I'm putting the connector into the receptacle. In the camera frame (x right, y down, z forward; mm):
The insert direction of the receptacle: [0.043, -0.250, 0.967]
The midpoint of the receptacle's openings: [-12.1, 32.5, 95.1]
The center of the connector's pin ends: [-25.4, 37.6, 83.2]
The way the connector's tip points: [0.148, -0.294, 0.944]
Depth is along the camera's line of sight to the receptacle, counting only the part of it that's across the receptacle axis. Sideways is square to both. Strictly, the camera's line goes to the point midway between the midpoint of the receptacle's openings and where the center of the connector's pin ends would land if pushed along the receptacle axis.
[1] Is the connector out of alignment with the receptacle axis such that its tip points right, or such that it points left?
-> Right
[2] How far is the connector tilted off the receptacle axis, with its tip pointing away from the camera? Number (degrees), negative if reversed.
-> -5
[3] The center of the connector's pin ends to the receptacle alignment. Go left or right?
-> Right
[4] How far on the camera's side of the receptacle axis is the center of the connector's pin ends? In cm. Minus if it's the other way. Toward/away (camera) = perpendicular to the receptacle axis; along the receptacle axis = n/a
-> -0.6
